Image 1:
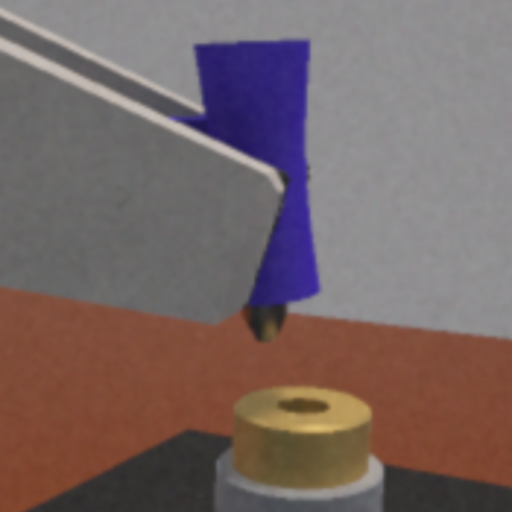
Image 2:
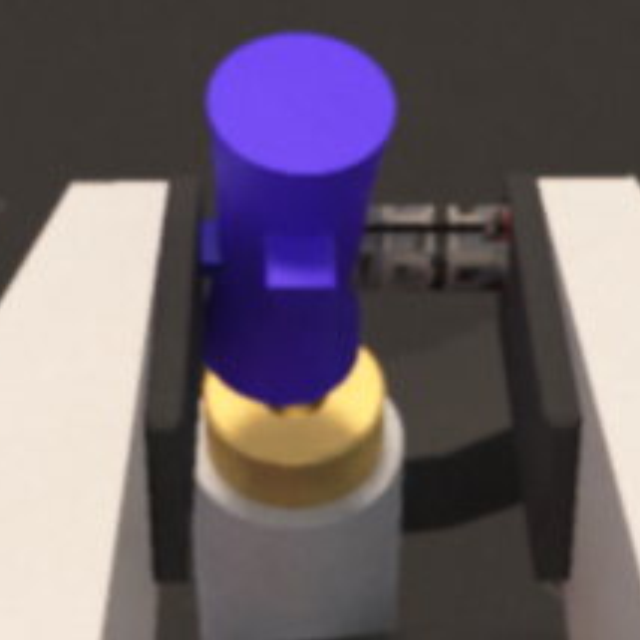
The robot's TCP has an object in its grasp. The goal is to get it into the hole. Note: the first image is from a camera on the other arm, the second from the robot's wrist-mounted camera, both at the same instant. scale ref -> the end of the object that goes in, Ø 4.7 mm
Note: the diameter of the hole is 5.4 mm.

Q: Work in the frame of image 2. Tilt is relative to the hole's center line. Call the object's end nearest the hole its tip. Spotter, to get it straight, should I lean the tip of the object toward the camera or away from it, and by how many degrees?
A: Toward the camera, 5°
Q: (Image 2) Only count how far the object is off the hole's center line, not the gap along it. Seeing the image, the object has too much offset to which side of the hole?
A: The left
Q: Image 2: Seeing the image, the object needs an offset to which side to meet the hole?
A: The right
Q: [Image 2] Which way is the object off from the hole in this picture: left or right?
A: left
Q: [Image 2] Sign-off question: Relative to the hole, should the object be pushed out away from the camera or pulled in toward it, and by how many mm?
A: Out away from the camera, 4 mm
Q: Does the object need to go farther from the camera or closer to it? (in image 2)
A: Farther from the camera, by 4 mm.
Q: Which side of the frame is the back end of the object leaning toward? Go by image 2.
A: Right
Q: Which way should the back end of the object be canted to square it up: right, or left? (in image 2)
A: It should be canted left.
